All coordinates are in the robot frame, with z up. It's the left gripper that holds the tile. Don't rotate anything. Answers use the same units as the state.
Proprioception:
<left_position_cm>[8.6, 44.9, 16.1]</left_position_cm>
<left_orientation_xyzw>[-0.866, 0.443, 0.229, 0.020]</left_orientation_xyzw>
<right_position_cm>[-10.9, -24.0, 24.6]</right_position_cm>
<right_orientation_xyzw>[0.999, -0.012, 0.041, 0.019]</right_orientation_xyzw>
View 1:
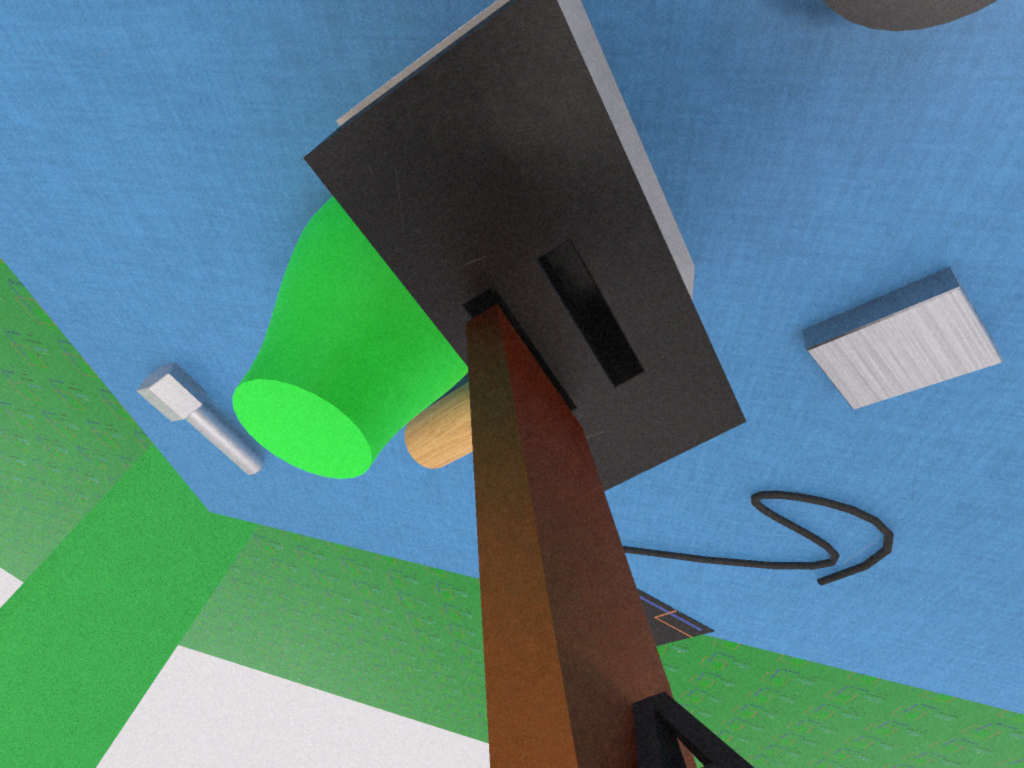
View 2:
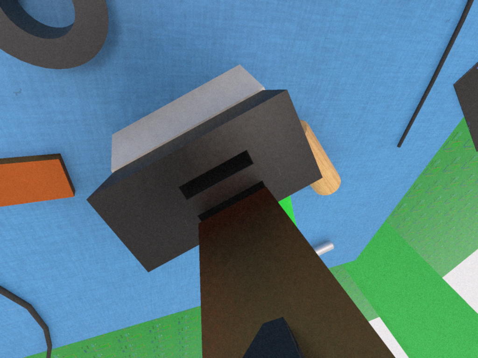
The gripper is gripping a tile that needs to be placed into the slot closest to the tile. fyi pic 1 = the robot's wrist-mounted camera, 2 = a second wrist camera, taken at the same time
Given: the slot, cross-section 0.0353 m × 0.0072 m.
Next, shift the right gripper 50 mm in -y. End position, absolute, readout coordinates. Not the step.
[-10.9, -29.0, 24.6]
